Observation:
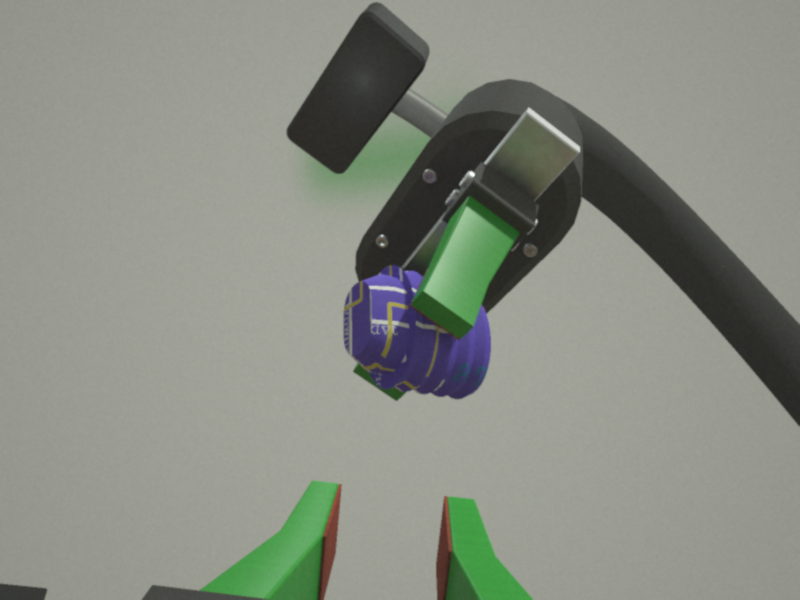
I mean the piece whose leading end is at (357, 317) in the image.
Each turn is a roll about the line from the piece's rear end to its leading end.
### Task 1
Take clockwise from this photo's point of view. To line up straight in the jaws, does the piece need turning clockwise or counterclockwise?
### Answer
Counterclockwise
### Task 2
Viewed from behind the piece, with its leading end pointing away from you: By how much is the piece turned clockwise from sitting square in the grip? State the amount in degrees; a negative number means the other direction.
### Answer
-17
